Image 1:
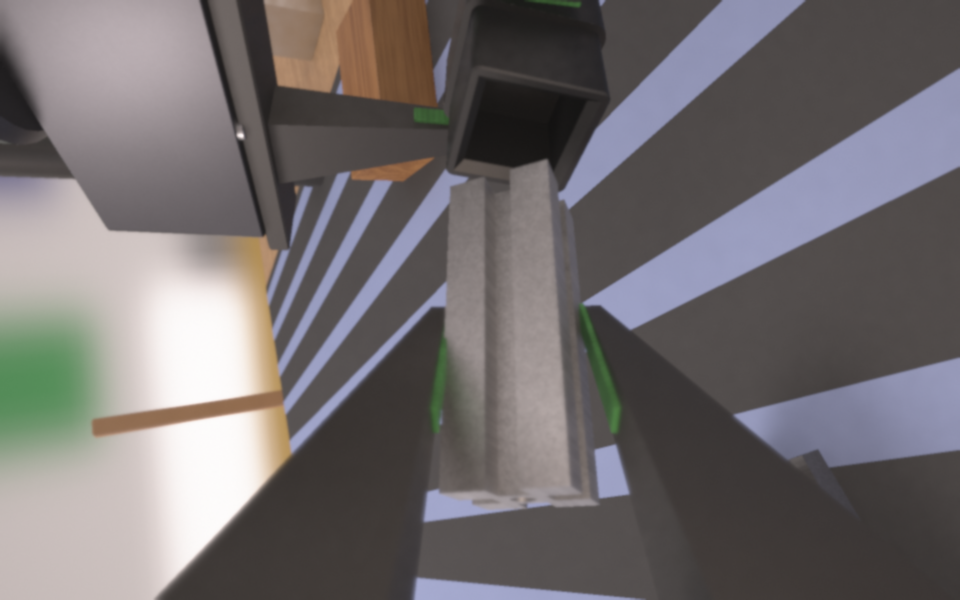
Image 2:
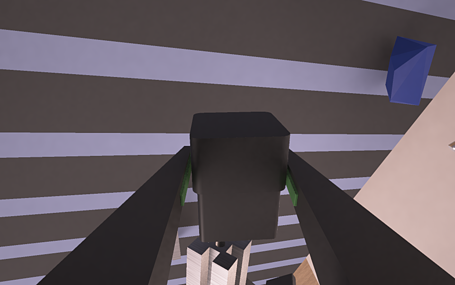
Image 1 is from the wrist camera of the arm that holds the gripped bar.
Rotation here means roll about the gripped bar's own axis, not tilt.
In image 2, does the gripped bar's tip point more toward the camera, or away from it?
Toward
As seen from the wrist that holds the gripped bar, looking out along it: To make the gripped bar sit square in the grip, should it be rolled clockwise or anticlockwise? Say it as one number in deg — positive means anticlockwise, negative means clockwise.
-21
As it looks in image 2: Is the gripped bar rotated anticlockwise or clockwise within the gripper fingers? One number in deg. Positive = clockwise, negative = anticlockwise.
21
